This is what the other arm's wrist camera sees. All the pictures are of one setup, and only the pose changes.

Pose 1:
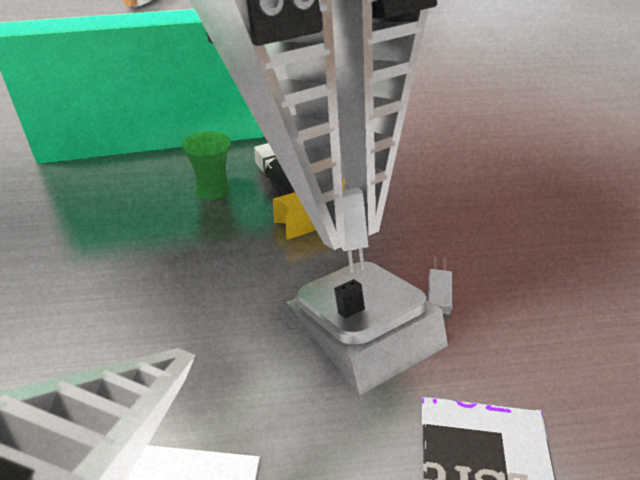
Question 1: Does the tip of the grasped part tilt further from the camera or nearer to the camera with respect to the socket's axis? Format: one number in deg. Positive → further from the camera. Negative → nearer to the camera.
1.7
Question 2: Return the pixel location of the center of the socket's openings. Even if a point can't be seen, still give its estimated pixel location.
(347, 285)
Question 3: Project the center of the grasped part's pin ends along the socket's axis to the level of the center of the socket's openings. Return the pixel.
(358, 280)
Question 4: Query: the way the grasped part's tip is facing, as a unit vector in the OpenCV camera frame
[0.13, 0.88, 0.46]
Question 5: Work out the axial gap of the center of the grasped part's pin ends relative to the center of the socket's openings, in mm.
4 mm

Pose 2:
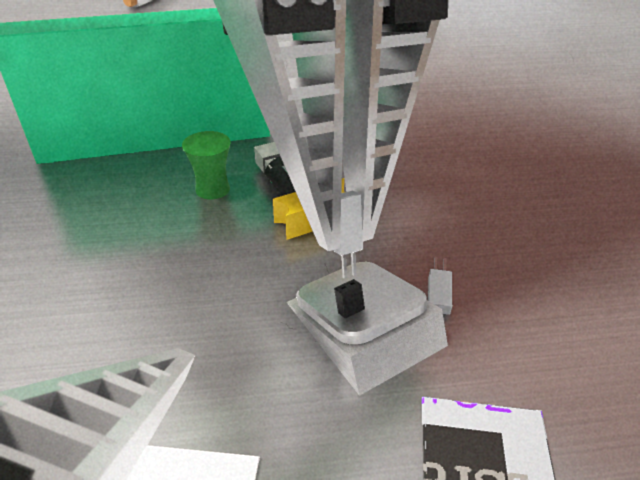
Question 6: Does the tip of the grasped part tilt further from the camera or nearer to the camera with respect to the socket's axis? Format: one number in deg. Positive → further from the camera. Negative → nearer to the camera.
-3.0
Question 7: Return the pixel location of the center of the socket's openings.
(347, 285)
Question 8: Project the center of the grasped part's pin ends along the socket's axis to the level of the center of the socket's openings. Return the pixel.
(350, 284)
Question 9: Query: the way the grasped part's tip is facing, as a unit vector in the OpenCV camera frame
[0.07, 0.92, 0.39]
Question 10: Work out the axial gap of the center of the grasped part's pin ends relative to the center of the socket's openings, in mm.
3 mm

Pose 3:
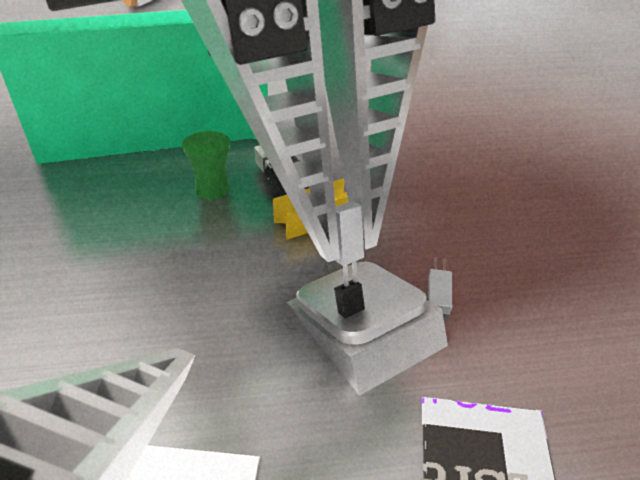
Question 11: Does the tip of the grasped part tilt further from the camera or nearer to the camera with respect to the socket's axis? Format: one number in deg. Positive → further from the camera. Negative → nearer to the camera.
2.7
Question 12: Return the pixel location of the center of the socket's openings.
(347, 285)
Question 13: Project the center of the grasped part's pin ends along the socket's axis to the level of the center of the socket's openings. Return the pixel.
(350, 284)
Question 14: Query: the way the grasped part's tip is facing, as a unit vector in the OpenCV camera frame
[0.08, 0.88, 0.48]
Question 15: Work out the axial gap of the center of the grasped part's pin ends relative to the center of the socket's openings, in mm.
0 mm

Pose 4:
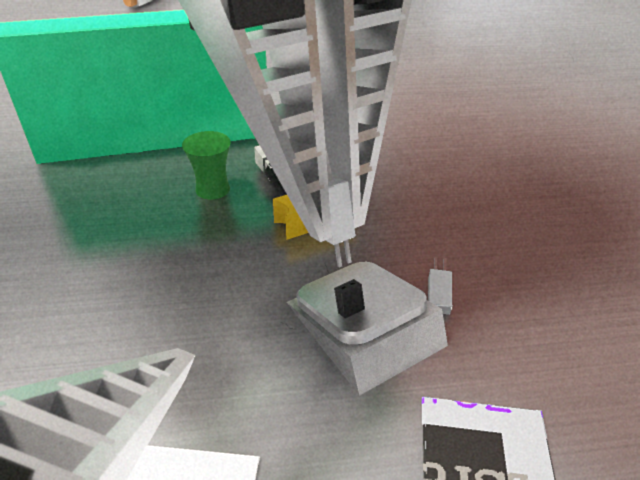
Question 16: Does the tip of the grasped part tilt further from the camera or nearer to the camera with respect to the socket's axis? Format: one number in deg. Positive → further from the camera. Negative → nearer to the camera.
0.0
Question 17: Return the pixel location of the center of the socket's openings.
(347, 285)
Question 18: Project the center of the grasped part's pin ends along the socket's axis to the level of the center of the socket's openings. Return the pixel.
(347, 285)
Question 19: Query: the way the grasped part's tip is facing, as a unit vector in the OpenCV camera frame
[0.15, 0.89, 0.43]
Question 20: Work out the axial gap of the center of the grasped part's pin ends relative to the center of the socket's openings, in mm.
8 mm

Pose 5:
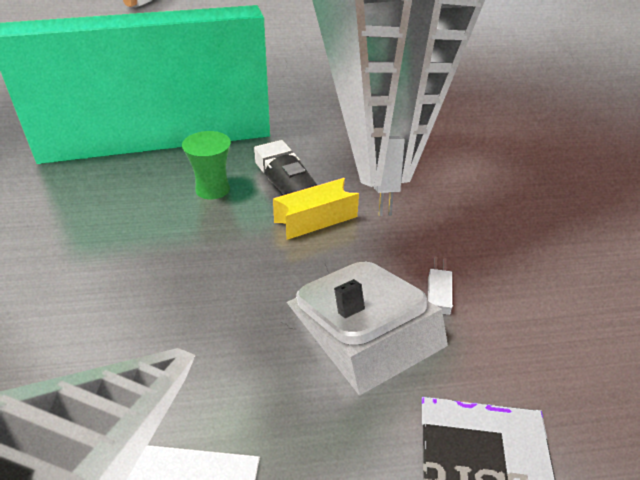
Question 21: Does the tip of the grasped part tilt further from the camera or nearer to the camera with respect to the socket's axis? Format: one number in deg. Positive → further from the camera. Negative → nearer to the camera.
-6.9
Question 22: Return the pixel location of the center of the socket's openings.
(347, 285)
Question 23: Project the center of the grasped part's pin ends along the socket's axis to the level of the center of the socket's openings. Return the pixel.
(388, 243)
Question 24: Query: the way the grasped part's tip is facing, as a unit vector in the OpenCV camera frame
[-0.03, 0.94, 0.33]
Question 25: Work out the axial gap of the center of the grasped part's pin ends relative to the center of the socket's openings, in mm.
11 mm

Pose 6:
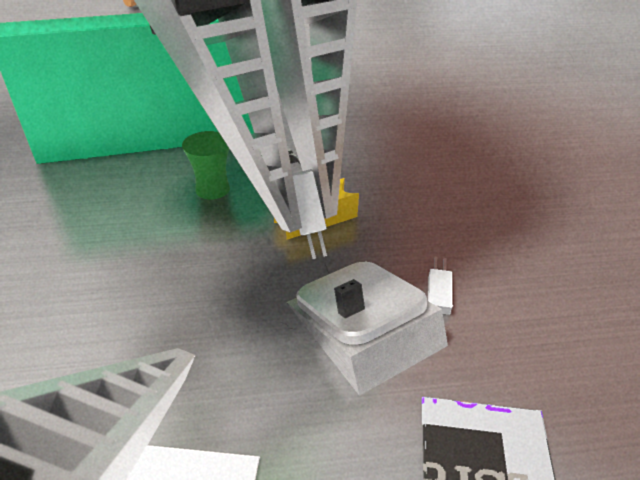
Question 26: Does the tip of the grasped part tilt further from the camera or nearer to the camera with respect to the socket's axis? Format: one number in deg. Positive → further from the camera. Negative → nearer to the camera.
-7.8
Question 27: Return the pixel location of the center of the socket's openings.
(347, 285)
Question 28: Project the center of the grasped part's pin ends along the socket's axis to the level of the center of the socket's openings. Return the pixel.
(324, 286)
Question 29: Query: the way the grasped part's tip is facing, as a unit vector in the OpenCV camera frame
[0.22, 0.93, 0.31]
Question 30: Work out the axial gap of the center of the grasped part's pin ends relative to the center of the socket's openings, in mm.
11 mm

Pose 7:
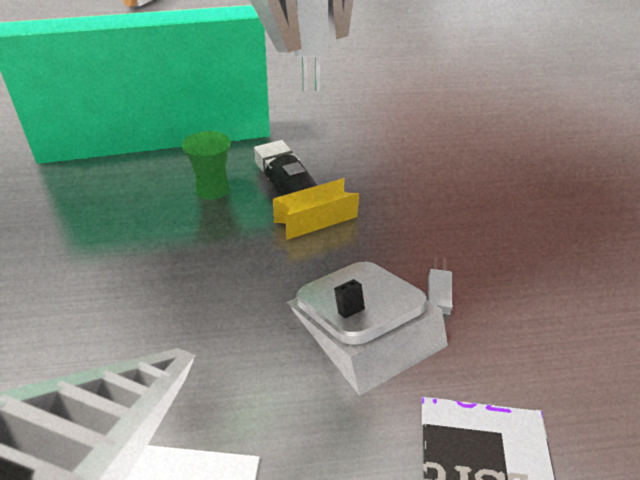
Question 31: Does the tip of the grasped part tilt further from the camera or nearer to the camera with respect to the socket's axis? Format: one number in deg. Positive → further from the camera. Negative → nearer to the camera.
-4.3
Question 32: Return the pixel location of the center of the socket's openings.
(347, 285)
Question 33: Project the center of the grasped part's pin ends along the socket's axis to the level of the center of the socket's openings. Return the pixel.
(342, 288)
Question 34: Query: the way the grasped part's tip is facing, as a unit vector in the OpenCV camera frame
[0.01, 0.93, 0.37]
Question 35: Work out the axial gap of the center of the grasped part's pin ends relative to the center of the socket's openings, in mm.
62 mm

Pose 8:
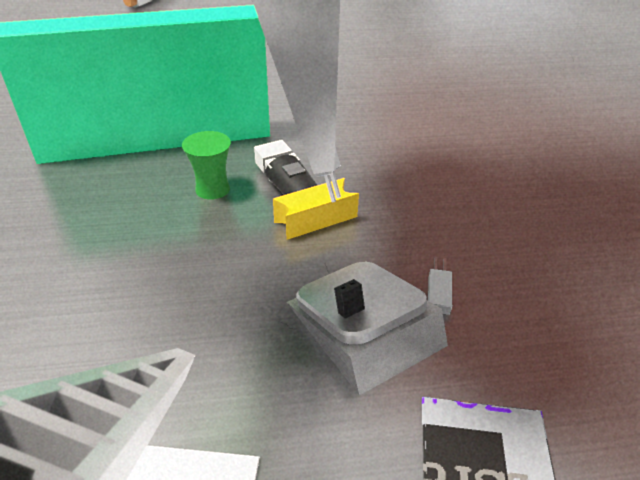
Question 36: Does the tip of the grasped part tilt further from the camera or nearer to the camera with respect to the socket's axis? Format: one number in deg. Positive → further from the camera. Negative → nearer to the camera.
-6.4
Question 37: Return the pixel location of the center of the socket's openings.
(347, 285)
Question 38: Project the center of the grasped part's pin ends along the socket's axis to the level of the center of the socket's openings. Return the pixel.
(348, 279)
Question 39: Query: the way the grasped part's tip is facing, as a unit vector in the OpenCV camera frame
[0.28, 0.90, 0.32]
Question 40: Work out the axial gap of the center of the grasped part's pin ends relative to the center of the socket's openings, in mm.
28 mm
